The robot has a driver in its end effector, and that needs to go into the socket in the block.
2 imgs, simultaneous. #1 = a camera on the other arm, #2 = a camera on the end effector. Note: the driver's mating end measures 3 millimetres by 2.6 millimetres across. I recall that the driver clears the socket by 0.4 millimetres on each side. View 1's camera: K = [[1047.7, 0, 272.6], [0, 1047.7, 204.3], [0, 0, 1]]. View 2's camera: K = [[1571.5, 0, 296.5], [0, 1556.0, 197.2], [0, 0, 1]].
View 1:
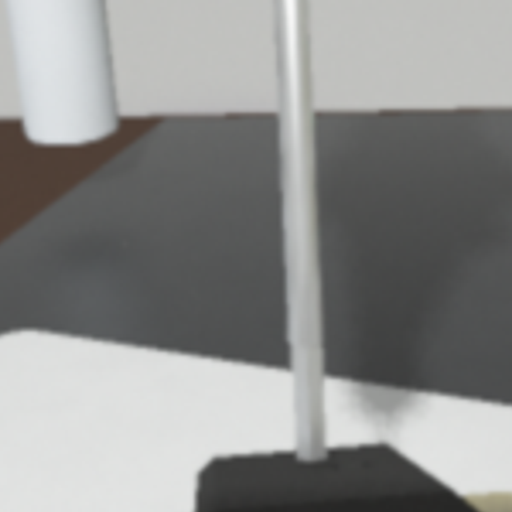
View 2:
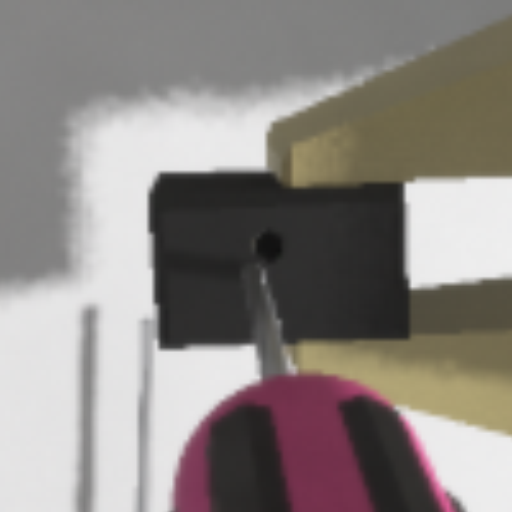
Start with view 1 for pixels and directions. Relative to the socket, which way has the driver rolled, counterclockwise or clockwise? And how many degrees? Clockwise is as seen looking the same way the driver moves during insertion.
Unclear from this view: probably between 15 degrees clockwise and 31 degrees counterclockwise. I'd look again from closer, or from another side.
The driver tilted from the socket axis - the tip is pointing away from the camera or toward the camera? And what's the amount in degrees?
5 degrees away
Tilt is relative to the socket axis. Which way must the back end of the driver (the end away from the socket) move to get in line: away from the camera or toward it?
Away from the camera
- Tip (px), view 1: (311, 458)
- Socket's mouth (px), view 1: (352, 465)
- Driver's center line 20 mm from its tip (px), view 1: (301, 229)
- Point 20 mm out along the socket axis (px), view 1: (334, 231)
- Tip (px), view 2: (252, 273)
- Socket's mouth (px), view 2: (268, 246)
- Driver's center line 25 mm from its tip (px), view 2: (264, 326)
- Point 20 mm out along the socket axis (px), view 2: (264, 289)
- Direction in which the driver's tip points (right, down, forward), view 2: [-0.08, -0.19, 0.98]
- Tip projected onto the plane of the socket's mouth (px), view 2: (252, 271)
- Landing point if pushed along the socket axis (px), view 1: (312, 464)
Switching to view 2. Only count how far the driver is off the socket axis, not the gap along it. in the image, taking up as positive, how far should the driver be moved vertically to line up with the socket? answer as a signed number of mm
+3 mm
